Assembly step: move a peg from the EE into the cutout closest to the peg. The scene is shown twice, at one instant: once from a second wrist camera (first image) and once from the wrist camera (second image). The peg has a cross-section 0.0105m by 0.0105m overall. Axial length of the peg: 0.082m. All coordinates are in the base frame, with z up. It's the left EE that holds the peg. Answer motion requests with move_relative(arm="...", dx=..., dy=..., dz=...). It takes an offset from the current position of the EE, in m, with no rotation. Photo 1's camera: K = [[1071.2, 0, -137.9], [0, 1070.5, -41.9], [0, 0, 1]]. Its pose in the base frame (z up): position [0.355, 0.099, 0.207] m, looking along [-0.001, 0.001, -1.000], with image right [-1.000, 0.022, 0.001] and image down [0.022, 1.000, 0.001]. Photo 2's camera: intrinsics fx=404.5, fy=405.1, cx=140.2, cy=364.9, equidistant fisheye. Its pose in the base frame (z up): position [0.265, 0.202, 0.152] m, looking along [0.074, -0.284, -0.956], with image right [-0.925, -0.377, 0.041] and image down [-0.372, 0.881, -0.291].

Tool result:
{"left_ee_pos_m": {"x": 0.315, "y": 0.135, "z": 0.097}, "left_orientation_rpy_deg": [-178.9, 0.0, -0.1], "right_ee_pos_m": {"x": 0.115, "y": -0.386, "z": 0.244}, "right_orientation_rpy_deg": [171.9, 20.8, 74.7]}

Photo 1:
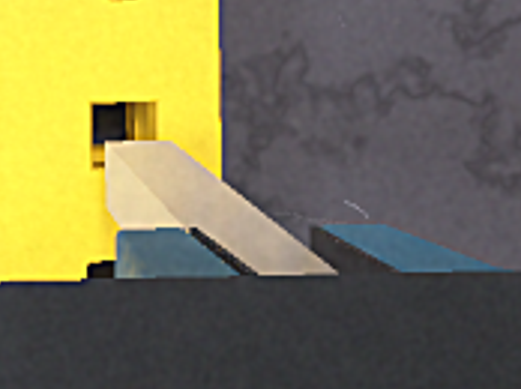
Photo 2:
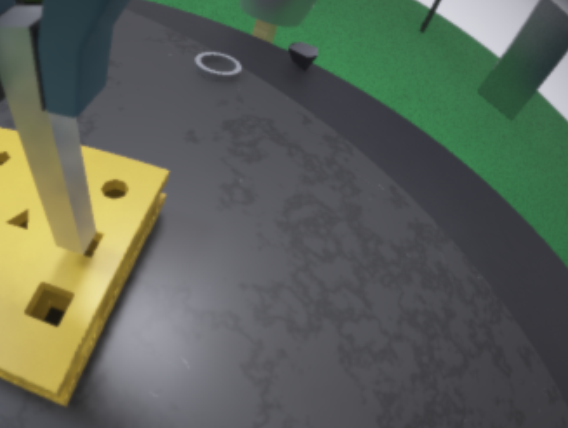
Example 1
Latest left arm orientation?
[-178.9, 0.0, -0.1]
